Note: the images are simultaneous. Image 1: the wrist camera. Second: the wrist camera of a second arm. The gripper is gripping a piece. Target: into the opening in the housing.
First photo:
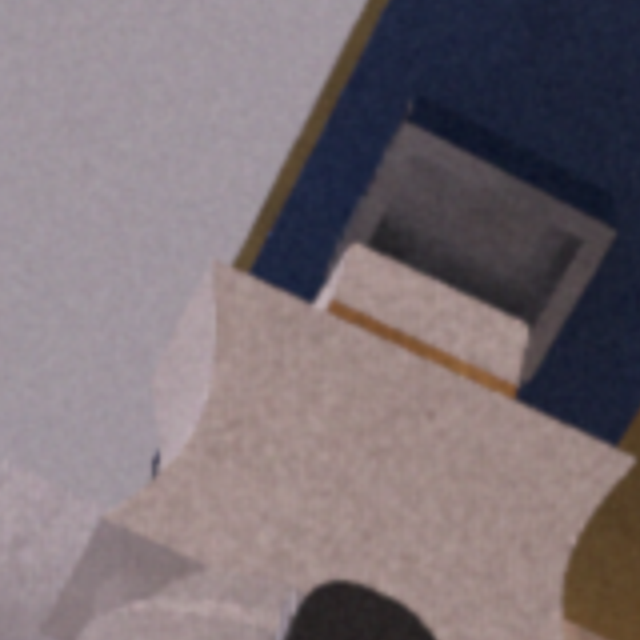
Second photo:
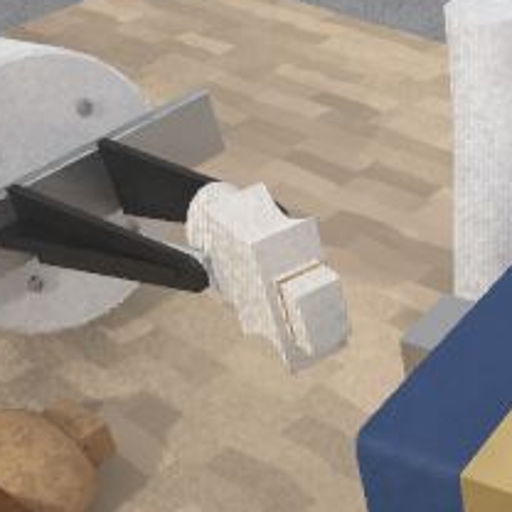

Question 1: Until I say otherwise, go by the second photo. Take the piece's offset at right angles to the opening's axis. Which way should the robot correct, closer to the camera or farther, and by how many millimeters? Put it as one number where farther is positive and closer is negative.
+3 mm
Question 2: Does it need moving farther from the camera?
Yes.
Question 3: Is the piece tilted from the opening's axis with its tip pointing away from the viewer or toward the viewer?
toward
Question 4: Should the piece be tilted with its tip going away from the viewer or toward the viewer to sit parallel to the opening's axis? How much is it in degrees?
away, 21 degrees
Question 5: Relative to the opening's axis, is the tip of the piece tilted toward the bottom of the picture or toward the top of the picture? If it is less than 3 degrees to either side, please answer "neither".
down
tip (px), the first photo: (414, 322)
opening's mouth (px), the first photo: (468, 254)
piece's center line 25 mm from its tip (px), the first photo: (346, 556)
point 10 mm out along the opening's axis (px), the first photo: (462, 288)
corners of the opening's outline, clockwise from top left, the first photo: (416, 152), (585, 240), (518, 353), (354, 268)
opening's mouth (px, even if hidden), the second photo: (428, 358)
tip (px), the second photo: (325, 316)
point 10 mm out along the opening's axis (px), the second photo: (390, 347)
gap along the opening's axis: 26 mm
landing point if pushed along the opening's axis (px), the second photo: (425, 346)
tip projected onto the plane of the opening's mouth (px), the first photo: (435, 230)
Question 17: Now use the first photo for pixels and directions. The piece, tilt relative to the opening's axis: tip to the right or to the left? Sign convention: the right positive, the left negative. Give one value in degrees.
3
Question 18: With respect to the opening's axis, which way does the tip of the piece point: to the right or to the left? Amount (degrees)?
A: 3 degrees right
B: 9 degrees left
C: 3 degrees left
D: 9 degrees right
A
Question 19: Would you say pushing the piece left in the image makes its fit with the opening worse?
Yes
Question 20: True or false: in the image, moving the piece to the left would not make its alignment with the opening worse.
False
